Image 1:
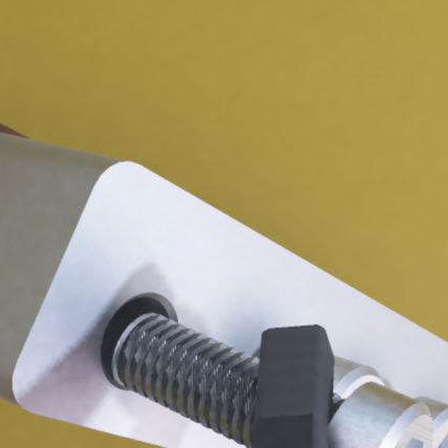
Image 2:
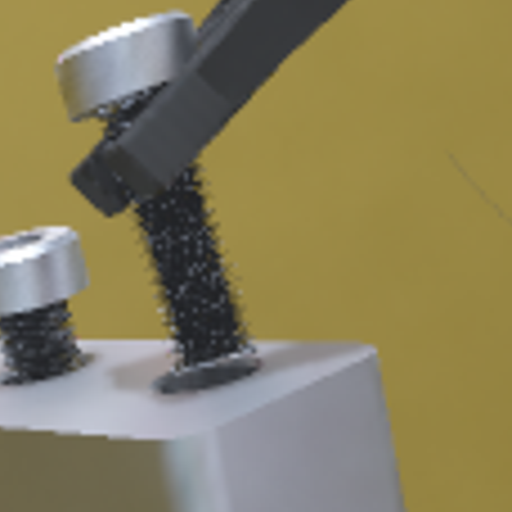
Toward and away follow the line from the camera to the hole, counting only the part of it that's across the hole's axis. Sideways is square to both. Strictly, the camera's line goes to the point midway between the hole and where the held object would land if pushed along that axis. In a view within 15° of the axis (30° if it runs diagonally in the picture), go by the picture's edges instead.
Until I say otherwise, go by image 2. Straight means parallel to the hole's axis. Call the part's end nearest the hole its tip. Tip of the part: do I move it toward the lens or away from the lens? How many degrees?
Away from the lens, 11°
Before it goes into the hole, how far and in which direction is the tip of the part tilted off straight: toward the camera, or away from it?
11° toward the camera
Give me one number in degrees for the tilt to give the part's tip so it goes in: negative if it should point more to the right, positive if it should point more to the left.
+5°
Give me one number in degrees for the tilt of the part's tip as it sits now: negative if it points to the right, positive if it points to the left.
-5°
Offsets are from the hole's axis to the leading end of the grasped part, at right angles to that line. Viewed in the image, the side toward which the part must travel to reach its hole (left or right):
Left
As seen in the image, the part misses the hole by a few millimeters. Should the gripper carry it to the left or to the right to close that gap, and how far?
To the left, 1.4 mm
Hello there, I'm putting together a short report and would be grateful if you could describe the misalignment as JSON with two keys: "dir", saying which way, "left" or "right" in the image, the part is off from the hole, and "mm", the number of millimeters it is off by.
{"dir": "right", "mm": 1.4}
